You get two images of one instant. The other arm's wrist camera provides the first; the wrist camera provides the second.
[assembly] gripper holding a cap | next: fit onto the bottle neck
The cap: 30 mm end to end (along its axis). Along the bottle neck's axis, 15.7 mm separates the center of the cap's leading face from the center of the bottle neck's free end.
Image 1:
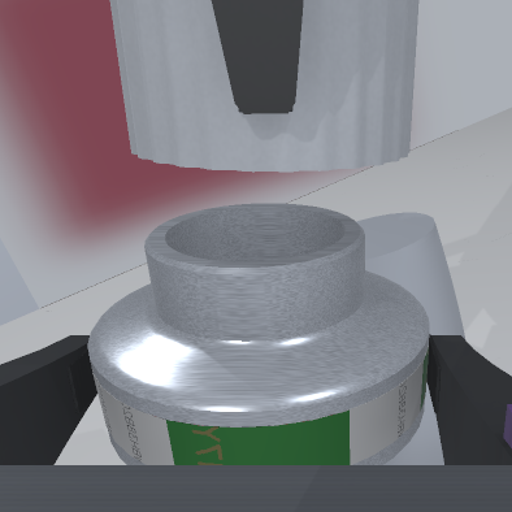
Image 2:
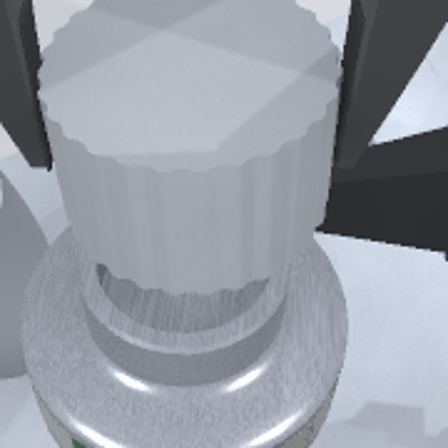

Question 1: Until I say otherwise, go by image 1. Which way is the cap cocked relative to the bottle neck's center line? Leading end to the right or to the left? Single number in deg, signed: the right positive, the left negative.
-2

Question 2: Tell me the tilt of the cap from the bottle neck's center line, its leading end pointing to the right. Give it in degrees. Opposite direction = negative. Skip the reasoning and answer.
-2

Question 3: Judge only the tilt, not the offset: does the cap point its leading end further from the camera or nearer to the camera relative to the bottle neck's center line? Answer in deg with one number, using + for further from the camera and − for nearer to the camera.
-2

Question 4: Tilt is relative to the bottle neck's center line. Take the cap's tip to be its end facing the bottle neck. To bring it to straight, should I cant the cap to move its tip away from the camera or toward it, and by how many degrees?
Tip away from the camera, 2°

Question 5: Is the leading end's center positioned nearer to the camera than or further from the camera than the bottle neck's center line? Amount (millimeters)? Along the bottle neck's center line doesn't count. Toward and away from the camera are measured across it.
nearer, 2 mm
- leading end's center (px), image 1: (274, 148)
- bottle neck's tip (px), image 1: (256, 230)
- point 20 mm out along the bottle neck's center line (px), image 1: (247, 121)
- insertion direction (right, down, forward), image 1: [0.00, 0.87, 0.50]
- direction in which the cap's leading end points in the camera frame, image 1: [-0.02, 0.89, 0.46]
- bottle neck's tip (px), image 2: (183, 254)
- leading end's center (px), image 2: (195, 186)
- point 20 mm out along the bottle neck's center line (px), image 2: (183, 189)
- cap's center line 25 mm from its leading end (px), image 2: (189, 84)
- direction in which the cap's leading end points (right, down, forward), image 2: [0.04, 0.70, 0.71]
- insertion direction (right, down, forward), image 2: [0.00, 0.68, 0.73]
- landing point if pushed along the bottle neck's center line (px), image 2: (195, 236)
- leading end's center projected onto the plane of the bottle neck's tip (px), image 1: (279, 233)
